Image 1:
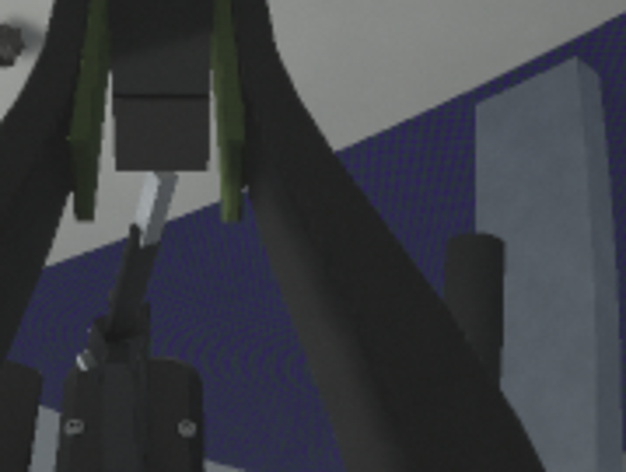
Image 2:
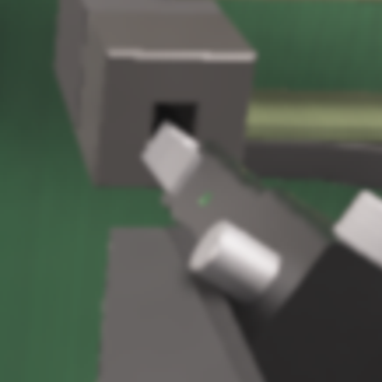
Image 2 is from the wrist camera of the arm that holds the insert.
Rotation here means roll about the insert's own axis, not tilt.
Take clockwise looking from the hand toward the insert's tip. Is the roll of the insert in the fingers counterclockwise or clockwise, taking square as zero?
Clockwise
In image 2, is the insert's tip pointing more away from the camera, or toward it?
Away
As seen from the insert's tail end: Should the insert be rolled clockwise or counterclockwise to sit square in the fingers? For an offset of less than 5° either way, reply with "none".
Counterclockwise
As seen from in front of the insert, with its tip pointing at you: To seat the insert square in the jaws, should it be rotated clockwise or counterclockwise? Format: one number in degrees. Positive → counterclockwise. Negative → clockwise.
-31
